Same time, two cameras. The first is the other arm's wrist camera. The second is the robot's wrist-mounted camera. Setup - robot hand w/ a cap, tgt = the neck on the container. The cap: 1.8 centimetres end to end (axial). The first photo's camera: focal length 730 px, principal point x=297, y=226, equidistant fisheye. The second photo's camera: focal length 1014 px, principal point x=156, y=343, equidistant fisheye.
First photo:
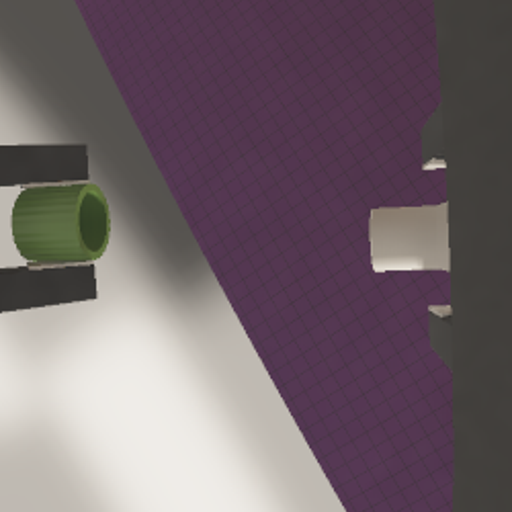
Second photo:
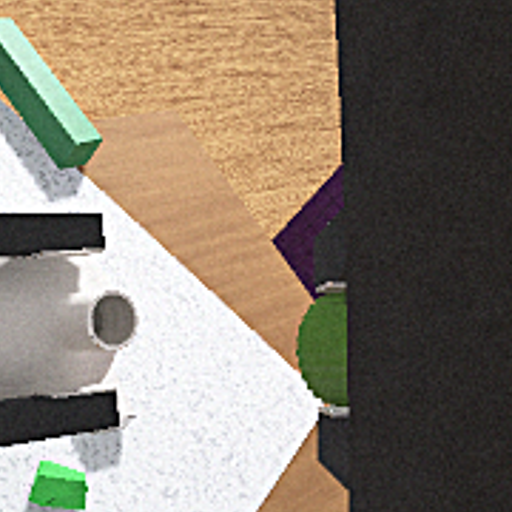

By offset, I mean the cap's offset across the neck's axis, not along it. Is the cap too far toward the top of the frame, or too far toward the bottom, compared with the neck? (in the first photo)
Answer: Too far toward the top
